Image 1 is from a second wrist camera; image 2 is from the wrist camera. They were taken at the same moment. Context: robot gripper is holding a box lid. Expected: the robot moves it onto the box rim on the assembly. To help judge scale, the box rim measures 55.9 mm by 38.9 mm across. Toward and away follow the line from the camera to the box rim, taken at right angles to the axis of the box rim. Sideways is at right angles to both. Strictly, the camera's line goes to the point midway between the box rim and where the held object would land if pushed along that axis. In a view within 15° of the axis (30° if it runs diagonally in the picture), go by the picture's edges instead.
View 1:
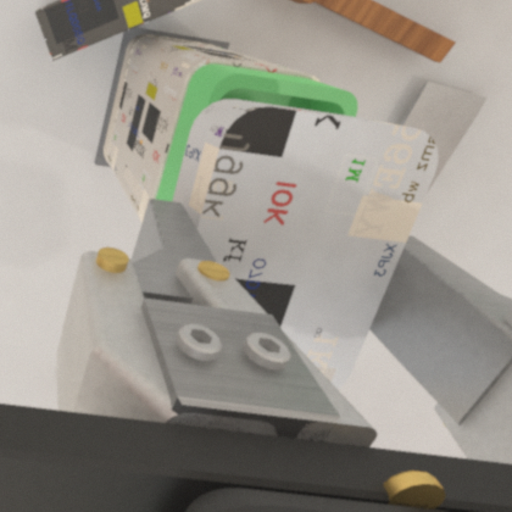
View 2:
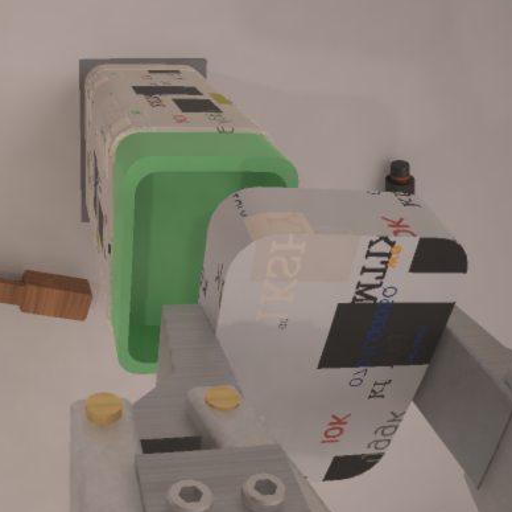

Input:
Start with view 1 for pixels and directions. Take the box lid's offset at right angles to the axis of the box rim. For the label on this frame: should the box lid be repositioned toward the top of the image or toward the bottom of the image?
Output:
Top
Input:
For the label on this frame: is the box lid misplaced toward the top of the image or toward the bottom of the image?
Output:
Bottom
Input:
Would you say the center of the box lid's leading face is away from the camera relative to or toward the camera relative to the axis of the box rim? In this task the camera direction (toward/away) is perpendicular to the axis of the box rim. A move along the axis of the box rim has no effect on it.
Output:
Toward
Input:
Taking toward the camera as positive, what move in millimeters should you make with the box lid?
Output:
-7.9 mm
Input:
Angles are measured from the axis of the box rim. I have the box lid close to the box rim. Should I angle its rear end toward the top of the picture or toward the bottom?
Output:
Bottom
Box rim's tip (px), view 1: (254, 184)
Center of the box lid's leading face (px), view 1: (254, 242)
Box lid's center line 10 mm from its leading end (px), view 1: (280, 260)
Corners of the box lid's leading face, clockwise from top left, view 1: (198, 93), (391, 122), (300, 363), (134, 348)
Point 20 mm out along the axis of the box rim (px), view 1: (291, 215)
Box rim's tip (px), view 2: (205, 274)
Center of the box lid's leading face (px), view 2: (300, 328)
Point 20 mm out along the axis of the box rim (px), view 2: (227, 323)
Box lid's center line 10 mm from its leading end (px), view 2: (315, 365)
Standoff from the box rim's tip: 29.2 mm
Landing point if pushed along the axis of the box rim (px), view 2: (257, 256)
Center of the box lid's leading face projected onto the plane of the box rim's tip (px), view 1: (208, 193)
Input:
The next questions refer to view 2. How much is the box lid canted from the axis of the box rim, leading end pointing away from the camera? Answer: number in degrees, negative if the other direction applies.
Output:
-4
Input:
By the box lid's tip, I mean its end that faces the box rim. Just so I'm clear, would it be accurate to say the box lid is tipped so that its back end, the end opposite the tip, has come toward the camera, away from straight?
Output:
No
